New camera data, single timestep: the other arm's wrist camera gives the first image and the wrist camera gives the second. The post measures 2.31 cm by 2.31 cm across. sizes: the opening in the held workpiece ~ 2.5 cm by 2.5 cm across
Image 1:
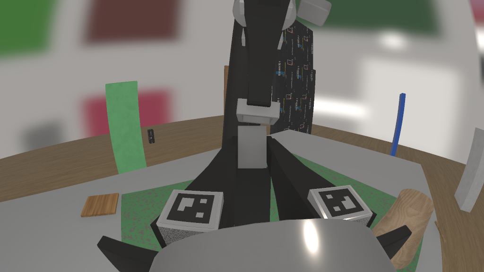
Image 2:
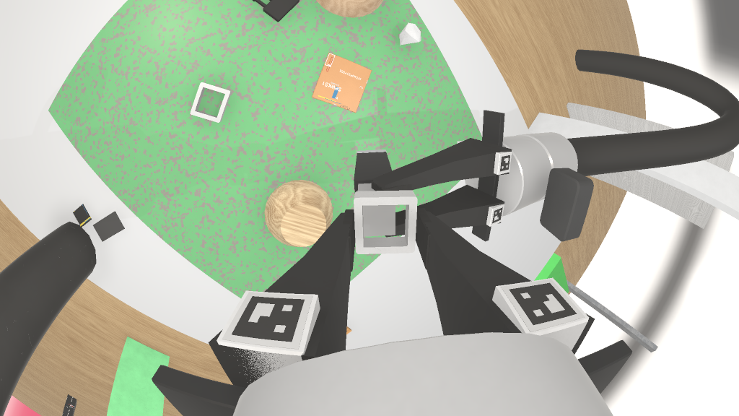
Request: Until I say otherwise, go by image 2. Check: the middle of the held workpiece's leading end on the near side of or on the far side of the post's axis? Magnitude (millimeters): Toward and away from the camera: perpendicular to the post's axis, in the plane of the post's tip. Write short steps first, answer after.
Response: Image 2: leading end at (384, 218), post at (376, 220)
Image 1: leading end at (256, 119), post at (251, 127)
Let g be the gap along the axis, d the offset away from image 2's camera, and s the offset to the right in image 2
s ≈ 4.7 mm
In image 2 it looks -0.8 mm out along the axis: 0.48 g + 0.88 d - 0.03 s = -0.8
In image 1 it looks 6.7 mm out along the axis: 0.99 g + 0.02 d + 0.14 s = 6.7
Solving: g = 6.2 mm, d = -4.1 mm
Final answer: Near side, 4.1 mm
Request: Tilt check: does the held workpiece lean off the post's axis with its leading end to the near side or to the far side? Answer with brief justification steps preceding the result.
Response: Leading end at (384, 218)
10 mm back along its center line: (385, 224)
If it were straight, that would be at (385, 226)
The difference has a component of 1.6 px to the near side
At about 1.56 px/mm, that's 1.6 / 1.56 = 1.0 mm
Its back end leans asin(1.0 / 10) = 6° that way, so its leading end points to the far side
Final answer: Far side
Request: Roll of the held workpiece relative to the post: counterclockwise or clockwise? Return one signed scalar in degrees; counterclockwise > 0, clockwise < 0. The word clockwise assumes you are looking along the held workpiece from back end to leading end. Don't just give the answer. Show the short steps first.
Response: Across its leading end, its midline runs from (355, 218) to (412, 217)
Matched to the post, that would run from (355, 219) to (412, 216)
So it's rolled about 2° clockwise
Final answer: -2
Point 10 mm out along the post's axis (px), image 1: (251, 116)
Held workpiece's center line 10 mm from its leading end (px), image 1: (257, 108)
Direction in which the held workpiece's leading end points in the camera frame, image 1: [-0.10, 0.99, -0.10]
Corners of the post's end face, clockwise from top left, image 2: (356, 204), (395, 202), (395, 235), (359, 236)
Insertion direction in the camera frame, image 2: [-0.02, -0.43, 0.90]
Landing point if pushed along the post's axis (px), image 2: (383, 213)
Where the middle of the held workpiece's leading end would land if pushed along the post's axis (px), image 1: (256, 127)
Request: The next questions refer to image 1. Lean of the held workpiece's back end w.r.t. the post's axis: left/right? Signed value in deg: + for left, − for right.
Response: -6
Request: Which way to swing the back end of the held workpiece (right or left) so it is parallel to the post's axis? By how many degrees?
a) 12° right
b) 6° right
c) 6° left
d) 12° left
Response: c
